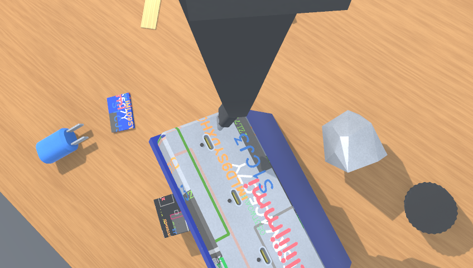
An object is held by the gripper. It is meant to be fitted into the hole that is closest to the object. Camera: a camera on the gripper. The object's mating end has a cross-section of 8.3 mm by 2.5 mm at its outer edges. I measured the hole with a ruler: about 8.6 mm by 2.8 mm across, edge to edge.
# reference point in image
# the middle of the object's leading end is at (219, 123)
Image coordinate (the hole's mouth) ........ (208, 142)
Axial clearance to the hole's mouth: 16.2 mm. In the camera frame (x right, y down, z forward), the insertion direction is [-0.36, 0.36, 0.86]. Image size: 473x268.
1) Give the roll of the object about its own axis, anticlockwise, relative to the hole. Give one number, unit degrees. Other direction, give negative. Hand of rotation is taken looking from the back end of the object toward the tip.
-24
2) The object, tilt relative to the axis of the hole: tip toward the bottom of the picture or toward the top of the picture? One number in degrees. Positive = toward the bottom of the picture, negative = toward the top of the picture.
0
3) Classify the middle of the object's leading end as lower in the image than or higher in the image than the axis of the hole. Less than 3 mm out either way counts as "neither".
higher
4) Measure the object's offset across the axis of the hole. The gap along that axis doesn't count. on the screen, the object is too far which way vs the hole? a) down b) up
b
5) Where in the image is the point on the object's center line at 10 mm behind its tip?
(225, 115)
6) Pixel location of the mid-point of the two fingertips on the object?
(236, 101)
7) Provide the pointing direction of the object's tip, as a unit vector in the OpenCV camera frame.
[-0.36, 0.36, 0.86]
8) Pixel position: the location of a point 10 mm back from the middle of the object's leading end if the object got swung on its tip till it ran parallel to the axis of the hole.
(225, 115)
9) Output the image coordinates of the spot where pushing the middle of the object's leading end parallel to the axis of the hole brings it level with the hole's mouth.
(209, 134)
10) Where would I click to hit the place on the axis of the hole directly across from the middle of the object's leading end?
(218, 131)
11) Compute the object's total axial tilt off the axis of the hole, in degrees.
0
